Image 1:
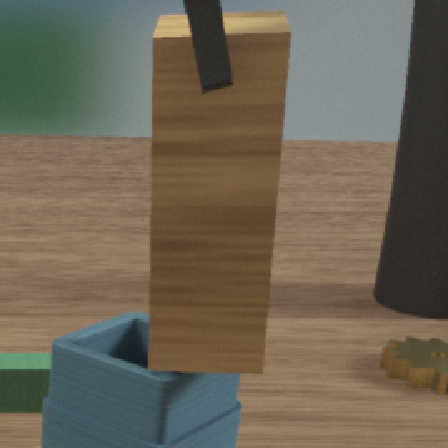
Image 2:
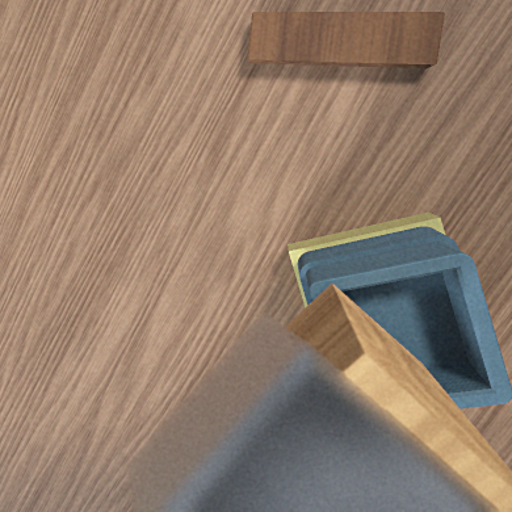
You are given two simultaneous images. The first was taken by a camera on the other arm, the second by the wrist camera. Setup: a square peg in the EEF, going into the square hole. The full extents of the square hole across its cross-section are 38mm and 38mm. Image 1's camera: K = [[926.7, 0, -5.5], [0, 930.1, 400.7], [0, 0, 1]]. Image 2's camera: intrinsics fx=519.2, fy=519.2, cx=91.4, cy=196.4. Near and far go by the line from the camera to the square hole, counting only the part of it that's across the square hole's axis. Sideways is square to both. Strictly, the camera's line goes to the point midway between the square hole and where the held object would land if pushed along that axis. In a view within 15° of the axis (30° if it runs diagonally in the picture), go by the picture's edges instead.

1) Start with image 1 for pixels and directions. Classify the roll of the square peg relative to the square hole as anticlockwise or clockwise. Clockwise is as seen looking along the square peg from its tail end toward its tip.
anticlockwise
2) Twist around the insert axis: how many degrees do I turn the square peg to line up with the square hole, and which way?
32°, clockwise
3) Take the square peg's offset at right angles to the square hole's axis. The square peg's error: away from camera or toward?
Toward the camera.
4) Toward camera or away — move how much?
11.2 mm away from the camera.
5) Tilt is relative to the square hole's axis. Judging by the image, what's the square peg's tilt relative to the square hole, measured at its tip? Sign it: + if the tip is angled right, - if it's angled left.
4°
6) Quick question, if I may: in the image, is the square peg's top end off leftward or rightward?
It is off 4° leftward.
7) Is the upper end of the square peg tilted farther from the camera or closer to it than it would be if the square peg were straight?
closer
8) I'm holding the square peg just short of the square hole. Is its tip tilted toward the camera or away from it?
Away from the camera.
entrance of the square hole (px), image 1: (148, 342)
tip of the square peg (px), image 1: (205, 346)
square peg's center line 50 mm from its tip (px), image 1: (212, 192)
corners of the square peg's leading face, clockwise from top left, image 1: (154, 321), (259, 324), (262, 374), (148, 370)
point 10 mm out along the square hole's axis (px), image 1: (151, 313)
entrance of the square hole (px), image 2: (406, 340)
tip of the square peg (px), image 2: (335, 357)
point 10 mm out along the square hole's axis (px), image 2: (414, 352)
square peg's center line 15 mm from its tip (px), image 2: (338, 369)
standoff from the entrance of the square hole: 4.4 mm
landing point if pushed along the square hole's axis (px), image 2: (334, 352)
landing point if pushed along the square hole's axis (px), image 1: (204, 359)
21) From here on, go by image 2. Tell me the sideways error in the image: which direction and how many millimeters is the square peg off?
Left, 21.4 mm
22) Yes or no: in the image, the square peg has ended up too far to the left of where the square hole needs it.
Yes
